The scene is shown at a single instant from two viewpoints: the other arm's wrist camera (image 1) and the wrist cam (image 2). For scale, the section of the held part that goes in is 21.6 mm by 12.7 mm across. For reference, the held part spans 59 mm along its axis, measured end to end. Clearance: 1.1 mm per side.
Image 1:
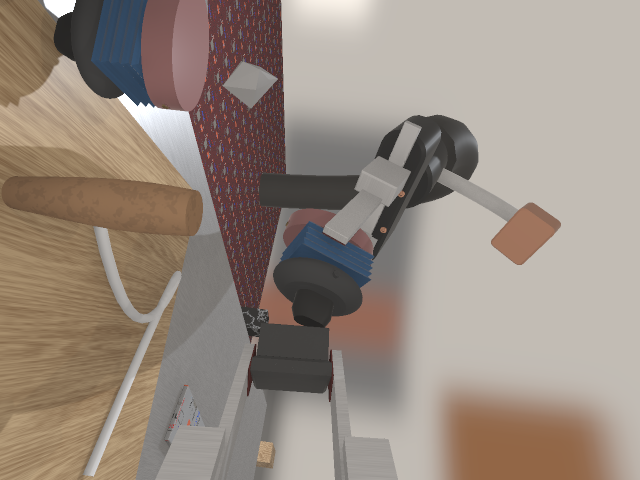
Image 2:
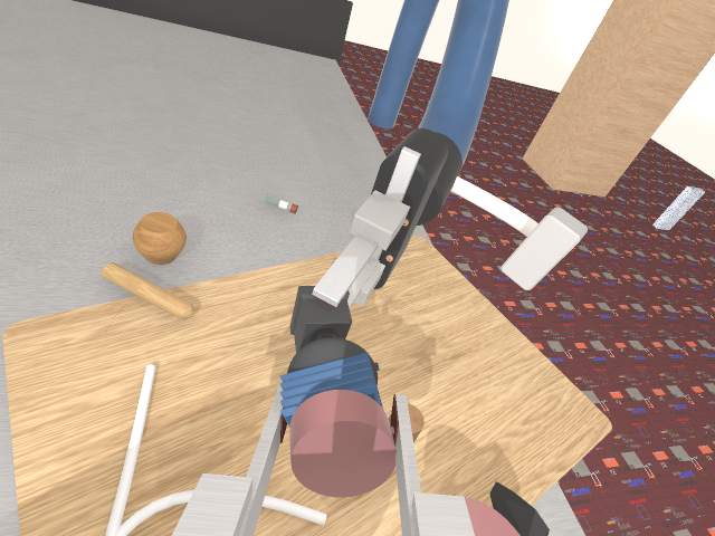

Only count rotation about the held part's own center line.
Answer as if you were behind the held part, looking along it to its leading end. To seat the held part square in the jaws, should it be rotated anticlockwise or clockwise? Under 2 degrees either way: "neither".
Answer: Clockwise
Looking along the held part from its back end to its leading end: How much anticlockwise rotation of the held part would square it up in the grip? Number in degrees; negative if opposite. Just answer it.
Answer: -15
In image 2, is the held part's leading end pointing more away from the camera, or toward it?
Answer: Away
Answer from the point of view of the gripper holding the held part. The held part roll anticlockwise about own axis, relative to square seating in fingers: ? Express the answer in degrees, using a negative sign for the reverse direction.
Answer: 15
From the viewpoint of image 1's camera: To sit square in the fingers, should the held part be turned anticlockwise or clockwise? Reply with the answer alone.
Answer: Anticlockwise
